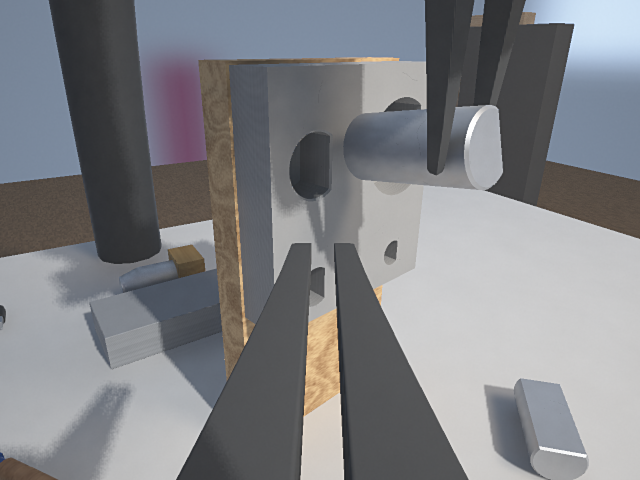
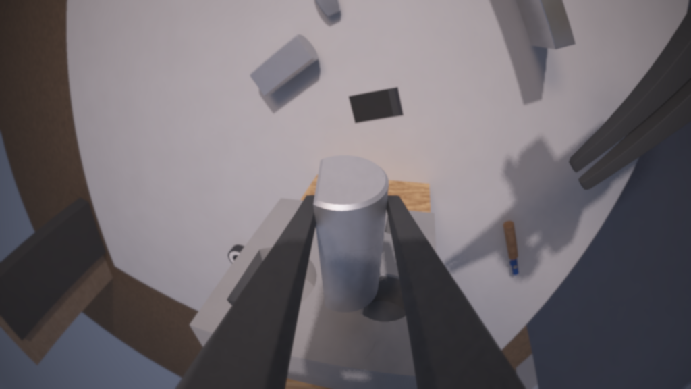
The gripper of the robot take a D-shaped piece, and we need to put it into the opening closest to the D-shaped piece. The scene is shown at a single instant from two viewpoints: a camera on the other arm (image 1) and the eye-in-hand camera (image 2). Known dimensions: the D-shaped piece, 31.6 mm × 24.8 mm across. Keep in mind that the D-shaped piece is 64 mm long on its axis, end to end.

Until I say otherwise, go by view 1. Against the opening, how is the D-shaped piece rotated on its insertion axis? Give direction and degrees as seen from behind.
Anticlockwise 11°
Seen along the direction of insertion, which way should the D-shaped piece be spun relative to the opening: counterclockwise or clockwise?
It should be spun clockwise.
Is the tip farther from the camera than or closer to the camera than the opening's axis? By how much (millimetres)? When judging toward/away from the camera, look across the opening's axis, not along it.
farther, 15.7 mm
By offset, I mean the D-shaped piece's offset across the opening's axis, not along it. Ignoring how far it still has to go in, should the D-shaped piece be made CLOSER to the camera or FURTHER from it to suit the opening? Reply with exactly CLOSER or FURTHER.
CLOSER
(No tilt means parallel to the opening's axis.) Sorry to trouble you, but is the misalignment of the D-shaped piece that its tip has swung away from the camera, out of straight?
Yes
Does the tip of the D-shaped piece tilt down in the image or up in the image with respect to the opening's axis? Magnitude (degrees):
down, 7 deg
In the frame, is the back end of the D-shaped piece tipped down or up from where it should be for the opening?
up
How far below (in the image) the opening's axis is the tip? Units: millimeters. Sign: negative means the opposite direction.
-14.0
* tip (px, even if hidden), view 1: (365, 147)
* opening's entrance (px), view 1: (316, 166)
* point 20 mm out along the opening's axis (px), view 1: (346, 174)
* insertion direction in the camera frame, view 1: [-0.68, -0.29, 0.67]
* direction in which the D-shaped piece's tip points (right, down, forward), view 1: [-0.64, -0.17, 0.75]
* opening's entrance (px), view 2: (384, 296)
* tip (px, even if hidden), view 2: (345, 285)
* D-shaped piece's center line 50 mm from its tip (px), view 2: (343, 208)
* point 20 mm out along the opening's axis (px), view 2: (387, 269)
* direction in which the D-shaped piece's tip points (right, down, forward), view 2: [0.01, 0.78, 0.62]
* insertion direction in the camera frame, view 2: [0.02, 0.87, 0.50]
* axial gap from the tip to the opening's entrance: 13.7 mm
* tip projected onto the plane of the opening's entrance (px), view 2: (346, 303)
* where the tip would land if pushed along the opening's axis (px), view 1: (344, 143)
